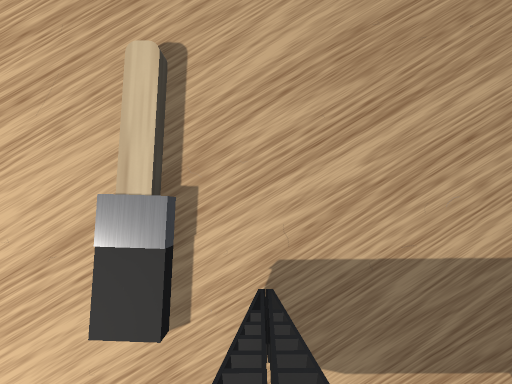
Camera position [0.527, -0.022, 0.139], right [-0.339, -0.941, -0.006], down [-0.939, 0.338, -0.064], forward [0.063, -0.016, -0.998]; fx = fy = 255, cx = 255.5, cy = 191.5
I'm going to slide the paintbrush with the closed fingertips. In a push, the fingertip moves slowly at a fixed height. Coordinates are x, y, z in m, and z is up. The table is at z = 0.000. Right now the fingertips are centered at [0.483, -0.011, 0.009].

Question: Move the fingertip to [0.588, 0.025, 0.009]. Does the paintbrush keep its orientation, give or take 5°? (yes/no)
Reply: no

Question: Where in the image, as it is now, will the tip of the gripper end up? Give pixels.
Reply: [132, 128]

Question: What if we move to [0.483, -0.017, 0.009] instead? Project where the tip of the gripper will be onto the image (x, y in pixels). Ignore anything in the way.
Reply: [278, 293]
